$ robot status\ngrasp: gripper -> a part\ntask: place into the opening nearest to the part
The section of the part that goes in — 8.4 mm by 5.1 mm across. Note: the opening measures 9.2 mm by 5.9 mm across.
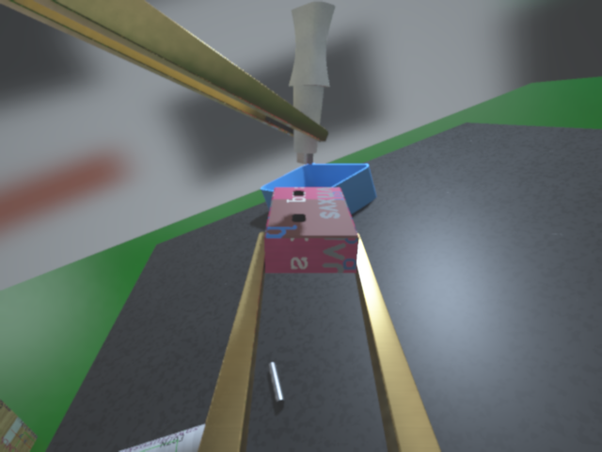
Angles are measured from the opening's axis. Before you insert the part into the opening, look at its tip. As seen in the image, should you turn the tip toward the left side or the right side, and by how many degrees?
The right side, 2.2 degrees

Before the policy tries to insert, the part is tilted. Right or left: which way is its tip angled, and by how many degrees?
Left, 2.2 degrees

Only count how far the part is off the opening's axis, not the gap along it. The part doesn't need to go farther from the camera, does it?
Yes, it does.

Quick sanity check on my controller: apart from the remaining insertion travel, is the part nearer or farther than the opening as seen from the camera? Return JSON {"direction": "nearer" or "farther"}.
{"direction": "nearer"}

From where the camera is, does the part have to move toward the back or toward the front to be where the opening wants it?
back

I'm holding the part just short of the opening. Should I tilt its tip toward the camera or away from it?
Away from the camera.

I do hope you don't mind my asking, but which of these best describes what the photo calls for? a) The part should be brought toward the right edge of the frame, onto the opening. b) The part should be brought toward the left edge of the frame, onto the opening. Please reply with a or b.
b

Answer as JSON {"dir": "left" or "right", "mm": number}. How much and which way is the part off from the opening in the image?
{"dir": "right", "mm": 2.8}
